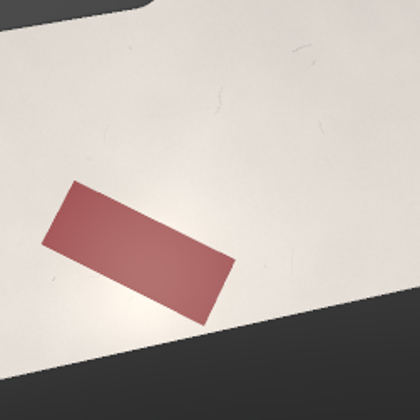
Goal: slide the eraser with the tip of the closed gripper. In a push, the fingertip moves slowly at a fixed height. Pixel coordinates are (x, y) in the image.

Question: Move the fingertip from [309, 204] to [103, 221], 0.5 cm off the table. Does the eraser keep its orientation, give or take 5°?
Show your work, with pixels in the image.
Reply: In the image, it goes mostly left.
The center of mass is at [138, 252].
The push's line passes above the center of mass.
Pushing left, above the center of mass, turns it counterclockwise.
Answer: No.
